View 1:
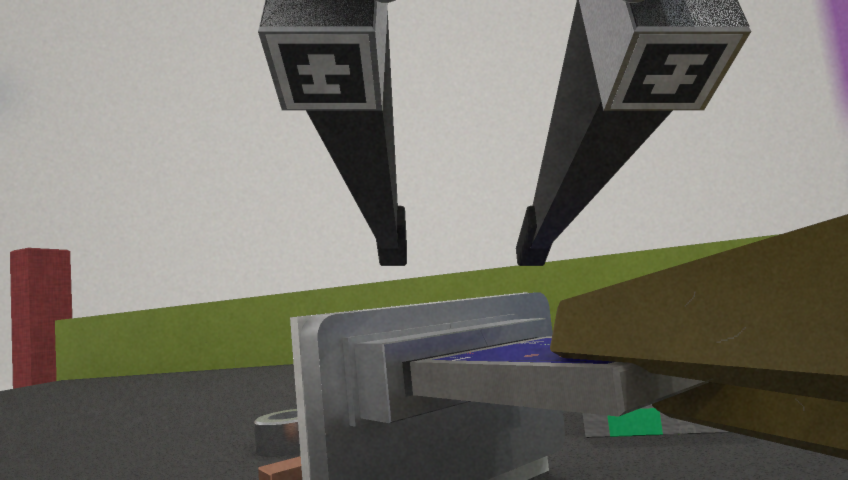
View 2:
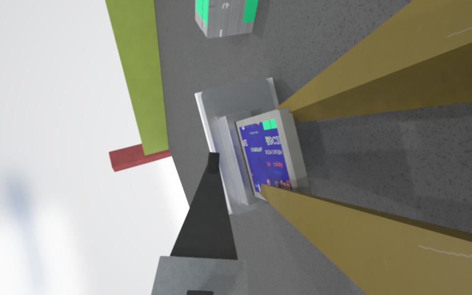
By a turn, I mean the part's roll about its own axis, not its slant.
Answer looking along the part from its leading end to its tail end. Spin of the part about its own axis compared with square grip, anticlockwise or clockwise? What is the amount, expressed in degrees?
Clockwise, 27 degrees
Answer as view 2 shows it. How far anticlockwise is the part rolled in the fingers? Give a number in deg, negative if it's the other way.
+27
